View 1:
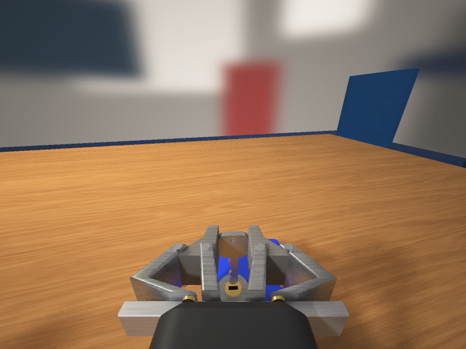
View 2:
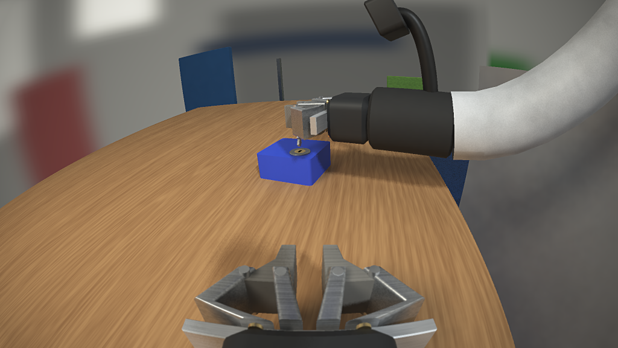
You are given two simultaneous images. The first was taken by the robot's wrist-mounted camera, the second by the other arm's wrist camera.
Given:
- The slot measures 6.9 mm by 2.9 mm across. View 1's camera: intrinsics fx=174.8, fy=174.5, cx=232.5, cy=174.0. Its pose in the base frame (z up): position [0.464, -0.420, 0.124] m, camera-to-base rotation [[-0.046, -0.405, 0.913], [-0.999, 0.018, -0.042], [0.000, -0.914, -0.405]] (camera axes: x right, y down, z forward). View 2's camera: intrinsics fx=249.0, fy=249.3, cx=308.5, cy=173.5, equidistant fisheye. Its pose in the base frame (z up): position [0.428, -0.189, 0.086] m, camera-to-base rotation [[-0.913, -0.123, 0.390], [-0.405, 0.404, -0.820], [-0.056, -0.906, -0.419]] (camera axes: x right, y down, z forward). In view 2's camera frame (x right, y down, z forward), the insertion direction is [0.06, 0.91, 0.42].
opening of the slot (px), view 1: (233, 288)
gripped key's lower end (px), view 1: (233, 282)
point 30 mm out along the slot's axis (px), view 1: (233, 259)
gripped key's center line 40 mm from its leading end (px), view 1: (233, 241)
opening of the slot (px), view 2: (299, 151)
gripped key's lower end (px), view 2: (299, 146)
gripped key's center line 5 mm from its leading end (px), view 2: (299, 142)
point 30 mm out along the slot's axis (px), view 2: (298, 125)
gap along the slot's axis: 0.0059 m
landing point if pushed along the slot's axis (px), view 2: (299, 151)
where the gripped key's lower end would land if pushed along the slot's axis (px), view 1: (233, 287)
